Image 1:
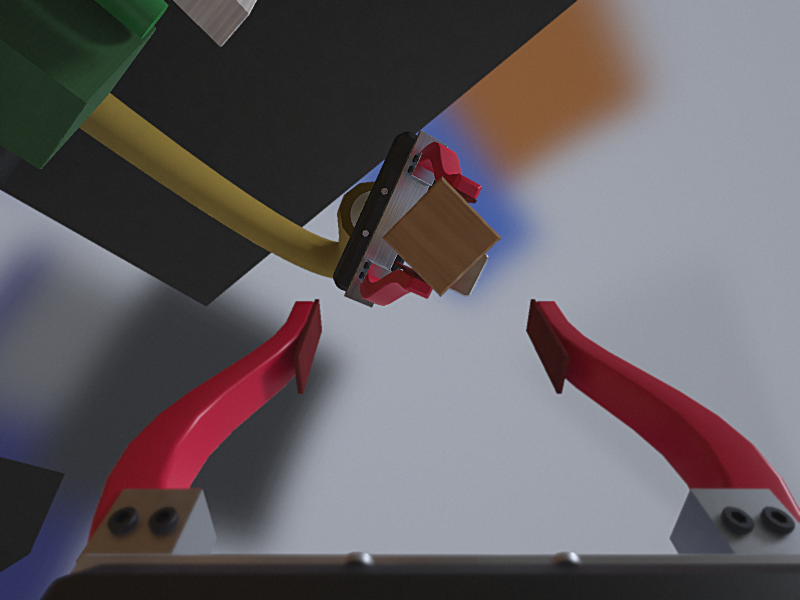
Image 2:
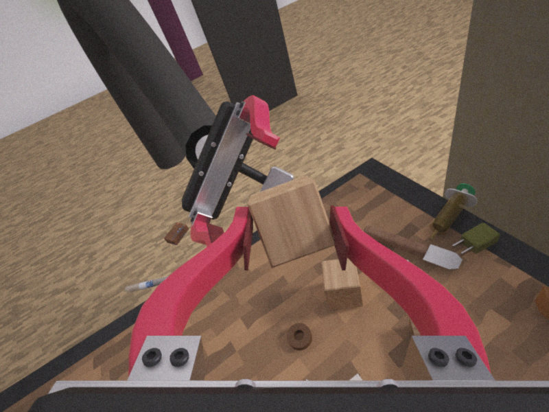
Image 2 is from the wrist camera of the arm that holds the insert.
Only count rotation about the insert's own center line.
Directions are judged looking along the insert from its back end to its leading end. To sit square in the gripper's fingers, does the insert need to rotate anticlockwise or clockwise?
clockwise

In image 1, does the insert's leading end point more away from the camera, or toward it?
toward

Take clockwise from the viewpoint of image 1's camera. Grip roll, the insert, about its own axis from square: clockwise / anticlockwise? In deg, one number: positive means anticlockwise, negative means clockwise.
-20
